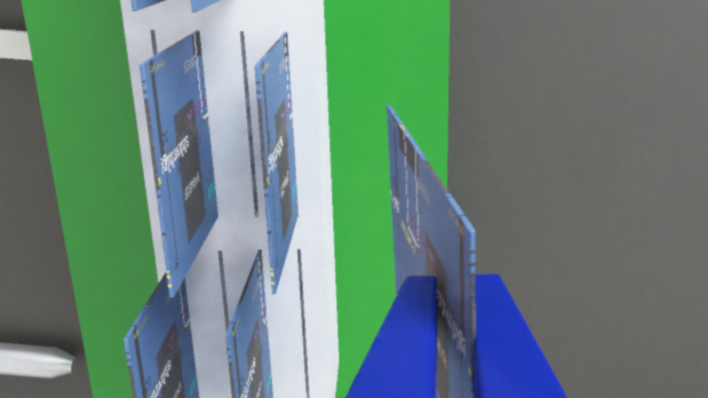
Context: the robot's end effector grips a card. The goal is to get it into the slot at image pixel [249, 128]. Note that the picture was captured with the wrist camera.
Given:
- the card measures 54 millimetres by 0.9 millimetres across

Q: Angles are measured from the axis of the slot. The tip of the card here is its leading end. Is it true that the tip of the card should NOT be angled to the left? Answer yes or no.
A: yes
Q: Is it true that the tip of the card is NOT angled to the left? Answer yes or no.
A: no
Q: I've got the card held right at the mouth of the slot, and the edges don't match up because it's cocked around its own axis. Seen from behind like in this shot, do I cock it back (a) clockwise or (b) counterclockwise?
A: a
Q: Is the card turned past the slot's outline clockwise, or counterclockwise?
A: counterclockwise
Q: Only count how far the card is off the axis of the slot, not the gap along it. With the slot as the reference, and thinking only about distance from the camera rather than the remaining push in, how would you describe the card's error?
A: Further from the camera than the target
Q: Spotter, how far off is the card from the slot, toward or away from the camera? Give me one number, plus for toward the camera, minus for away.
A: -2.4 mm
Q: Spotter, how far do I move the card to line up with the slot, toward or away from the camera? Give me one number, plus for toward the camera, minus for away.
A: +2.4 mm
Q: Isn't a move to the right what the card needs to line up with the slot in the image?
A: No
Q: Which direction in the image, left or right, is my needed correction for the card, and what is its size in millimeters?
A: Left, 42.4 mm
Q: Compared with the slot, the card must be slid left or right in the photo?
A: Left
